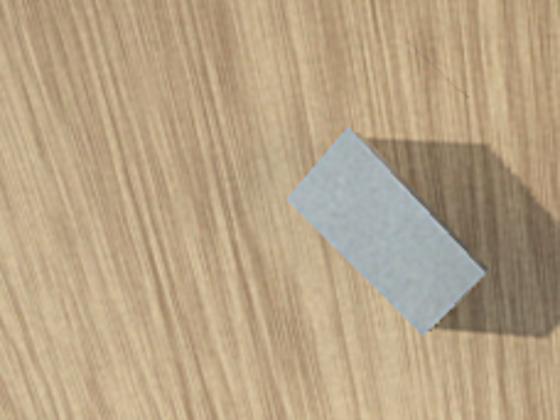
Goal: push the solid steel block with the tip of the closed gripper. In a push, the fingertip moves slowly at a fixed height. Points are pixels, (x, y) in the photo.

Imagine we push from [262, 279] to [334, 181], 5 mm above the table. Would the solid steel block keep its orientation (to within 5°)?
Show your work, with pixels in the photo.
In the photo, it goes mostly up.
The center of mass is at [394, 237].
The push's line passes left of the center of mass.
Pushing up, left of the center of mass, turns it clockwise.
Answer: No
